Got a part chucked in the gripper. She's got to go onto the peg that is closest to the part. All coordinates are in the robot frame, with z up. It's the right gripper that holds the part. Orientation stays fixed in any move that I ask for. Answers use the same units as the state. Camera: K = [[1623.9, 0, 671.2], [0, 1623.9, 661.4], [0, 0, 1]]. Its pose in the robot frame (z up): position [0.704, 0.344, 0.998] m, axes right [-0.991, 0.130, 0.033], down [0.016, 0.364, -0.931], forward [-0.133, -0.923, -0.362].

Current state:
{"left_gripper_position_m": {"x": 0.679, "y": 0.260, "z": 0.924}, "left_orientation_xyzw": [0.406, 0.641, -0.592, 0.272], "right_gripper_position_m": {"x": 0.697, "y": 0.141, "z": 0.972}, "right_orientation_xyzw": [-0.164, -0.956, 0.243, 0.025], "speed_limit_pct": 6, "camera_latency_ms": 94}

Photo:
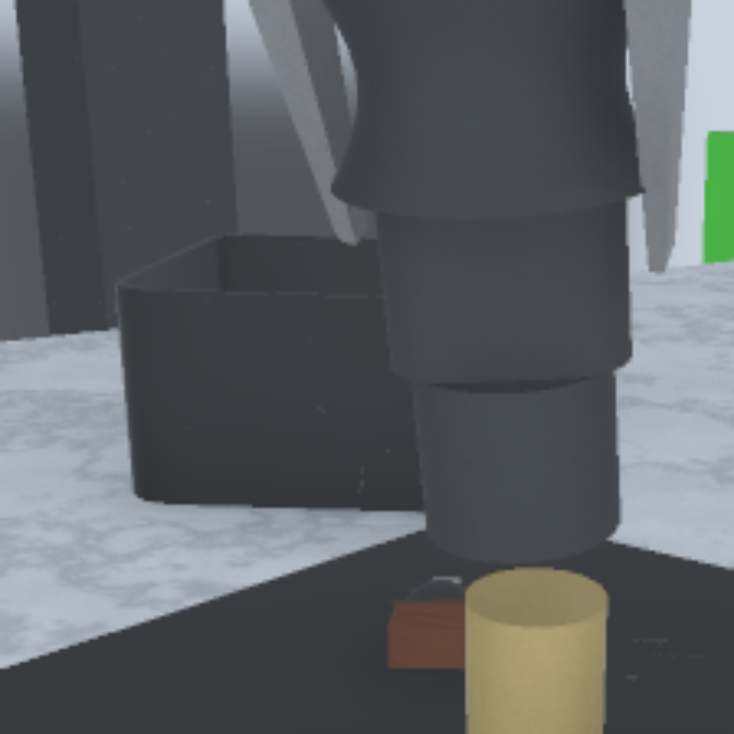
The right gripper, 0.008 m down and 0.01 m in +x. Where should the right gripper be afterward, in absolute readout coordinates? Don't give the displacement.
{"x": 0.707, "y": 0.141, "z": 0.964}
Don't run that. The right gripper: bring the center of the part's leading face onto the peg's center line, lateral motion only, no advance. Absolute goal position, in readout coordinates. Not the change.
{"x": 0.695, "y": 0.132, "z": 0.973}
